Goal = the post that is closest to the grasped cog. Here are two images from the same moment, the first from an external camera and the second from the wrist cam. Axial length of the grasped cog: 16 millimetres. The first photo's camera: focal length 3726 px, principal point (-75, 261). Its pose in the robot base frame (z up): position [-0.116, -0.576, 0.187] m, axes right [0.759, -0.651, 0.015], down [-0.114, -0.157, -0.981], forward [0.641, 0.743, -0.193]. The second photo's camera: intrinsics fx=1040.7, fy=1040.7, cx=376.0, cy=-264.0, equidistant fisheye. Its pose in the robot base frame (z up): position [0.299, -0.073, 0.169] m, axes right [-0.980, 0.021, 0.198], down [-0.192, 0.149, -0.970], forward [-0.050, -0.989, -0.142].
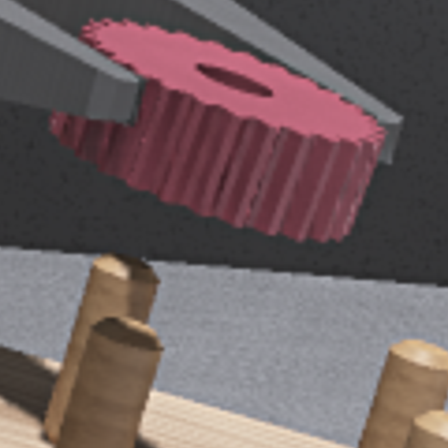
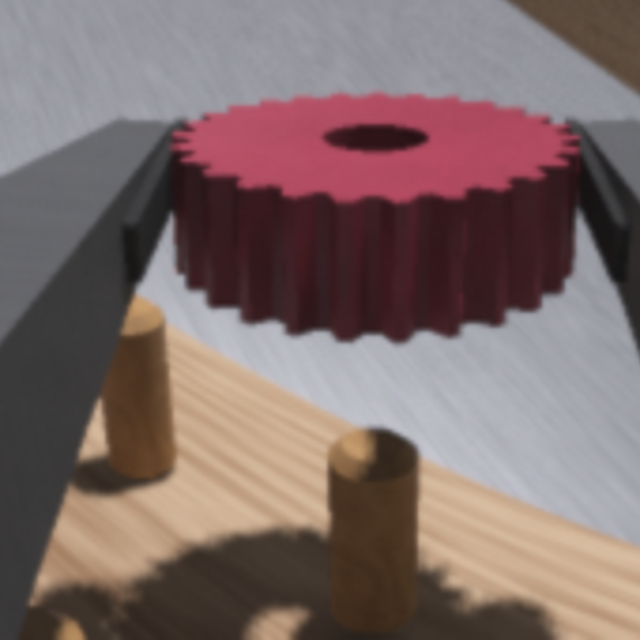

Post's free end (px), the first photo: (131, 325)
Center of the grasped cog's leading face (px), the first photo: (199, 176)
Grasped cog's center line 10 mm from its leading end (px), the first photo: (221, 116)
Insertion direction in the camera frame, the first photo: [-0.28, 0.94, 0.20]
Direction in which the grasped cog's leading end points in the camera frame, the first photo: [-0.32, 0.91, 0.26]
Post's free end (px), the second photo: (373, 443)
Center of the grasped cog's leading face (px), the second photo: (374, 257)
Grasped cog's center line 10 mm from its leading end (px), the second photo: (375, 183)
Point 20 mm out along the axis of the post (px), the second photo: (373, 316)
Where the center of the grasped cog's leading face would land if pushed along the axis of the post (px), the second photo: (374, 422)
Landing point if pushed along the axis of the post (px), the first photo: (150, 335)
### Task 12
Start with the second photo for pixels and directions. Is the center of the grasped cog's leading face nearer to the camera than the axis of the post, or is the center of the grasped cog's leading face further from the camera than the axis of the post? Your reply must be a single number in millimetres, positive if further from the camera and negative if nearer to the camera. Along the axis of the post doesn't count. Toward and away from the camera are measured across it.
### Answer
4.8
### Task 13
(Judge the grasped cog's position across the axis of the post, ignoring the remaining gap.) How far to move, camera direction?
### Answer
4.8 mm toward the camera.
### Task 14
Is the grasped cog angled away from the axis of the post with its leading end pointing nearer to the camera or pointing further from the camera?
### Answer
Nearer
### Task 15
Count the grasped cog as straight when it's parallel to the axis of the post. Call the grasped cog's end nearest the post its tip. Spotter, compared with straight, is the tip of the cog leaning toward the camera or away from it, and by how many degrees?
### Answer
Toward the camera, 5°
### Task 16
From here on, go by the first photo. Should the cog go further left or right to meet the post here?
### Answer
left
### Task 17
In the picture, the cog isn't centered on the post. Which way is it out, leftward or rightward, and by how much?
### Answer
Rightward, 3.3 mm
